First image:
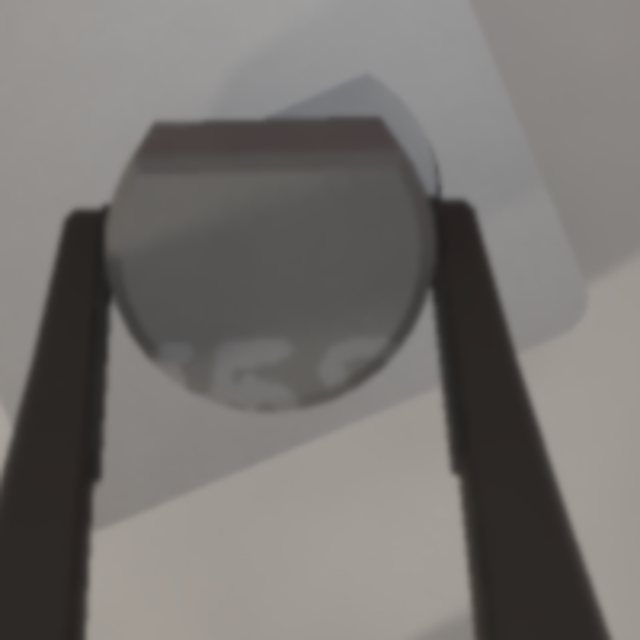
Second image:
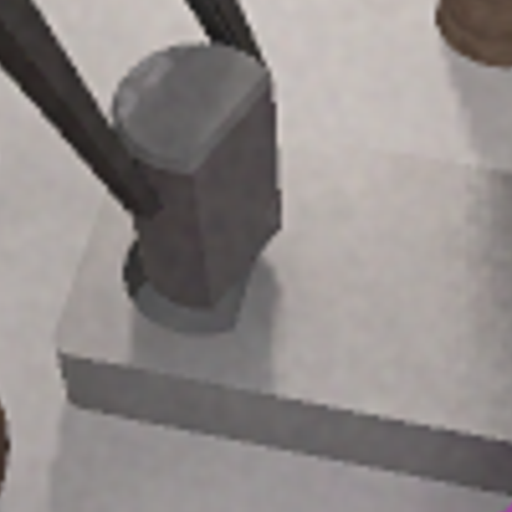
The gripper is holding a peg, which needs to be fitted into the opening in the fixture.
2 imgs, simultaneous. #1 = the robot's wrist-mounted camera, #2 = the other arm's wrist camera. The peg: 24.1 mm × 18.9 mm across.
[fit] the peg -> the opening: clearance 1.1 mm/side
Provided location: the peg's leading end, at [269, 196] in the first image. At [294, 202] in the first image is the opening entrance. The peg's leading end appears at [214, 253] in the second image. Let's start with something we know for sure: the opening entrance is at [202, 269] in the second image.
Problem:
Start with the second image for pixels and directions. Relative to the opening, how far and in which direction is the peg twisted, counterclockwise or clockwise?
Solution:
It's twisted 22° clockwise.
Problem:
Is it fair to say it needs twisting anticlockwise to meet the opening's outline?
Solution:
Yes
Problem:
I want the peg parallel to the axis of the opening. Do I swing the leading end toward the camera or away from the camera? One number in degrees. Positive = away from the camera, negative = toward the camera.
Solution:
-1
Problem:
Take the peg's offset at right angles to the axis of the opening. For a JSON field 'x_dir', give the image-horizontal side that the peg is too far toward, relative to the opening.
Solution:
right
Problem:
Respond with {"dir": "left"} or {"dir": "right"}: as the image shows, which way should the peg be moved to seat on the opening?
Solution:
{"dir": "left"}
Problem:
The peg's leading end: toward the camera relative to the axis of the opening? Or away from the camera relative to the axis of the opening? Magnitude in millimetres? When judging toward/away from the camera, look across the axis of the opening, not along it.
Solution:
Away, 1 mm
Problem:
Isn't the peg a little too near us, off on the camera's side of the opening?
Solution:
No
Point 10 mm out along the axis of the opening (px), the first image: [291, 213]
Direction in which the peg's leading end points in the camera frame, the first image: [0.00, -0.17, 0.99]
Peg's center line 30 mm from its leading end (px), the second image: [198, 132]
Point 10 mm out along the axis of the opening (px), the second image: [200, 232]
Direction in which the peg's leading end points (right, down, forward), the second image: [0.05, 0.46, 0.88]
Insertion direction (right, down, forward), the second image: [0.01, 0.48, 0.88]
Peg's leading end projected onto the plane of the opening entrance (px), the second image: [214, 263]
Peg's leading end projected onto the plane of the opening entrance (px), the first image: [270, 194]
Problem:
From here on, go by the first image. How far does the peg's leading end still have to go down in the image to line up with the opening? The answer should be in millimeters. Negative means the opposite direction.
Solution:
1
